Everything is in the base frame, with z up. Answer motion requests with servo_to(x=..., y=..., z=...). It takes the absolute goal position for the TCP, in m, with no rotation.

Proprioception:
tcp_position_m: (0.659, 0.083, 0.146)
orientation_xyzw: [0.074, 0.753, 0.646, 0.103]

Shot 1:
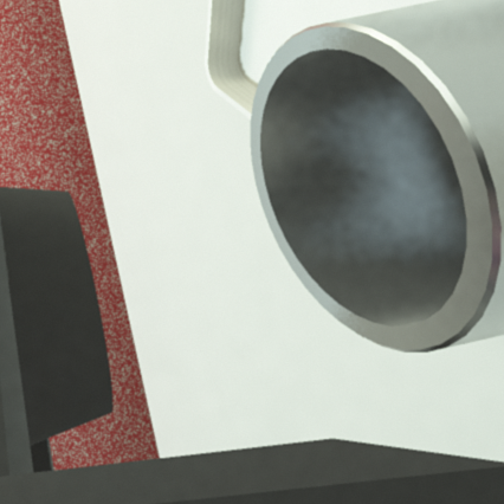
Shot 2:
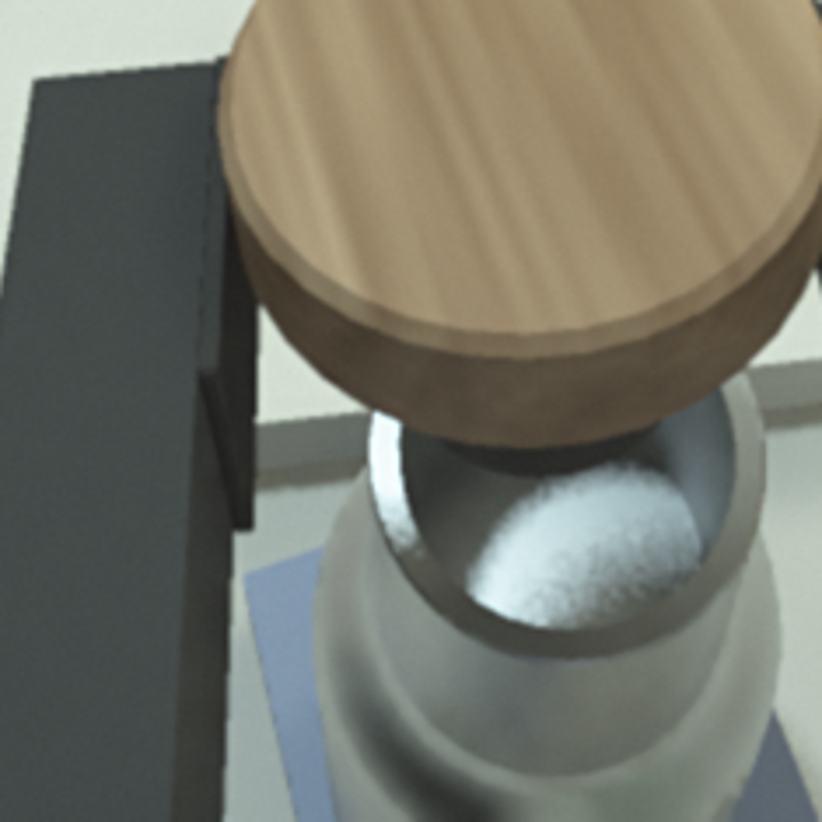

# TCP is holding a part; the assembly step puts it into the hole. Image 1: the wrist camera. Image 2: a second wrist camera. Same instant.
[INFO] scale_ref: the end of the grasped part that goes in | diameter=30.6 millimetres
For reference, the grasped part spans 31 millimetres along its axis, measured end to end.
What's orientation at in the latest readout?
[0.074, 0.753, 0.646, 0.103]
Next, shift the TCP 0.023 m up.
servo_to(x=0.659, y=0.083, z=0.169)
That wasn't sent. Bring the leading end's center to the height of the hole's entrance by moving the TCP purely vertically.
servo_to(x=0.659, y=0.083, z=0.115)
